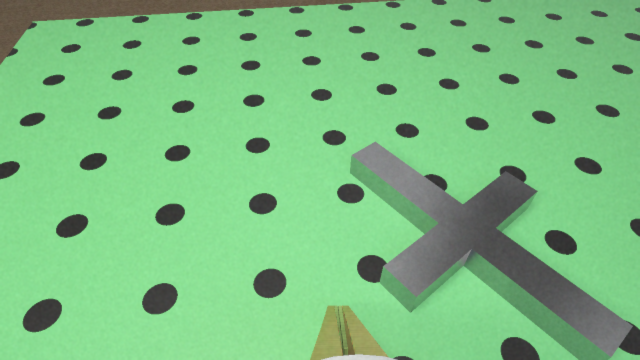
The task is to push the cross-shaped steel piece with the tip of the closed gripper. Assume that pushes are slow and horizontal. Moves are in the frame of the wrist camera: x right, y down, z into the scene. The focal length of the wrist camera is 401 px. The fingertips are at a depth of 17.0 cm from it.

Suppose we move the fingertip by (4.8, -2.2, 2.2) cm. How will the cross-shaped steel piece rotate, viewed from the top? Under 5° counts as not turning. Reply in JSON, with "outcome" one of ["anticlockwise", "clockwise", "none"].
{"outcome": "none"}
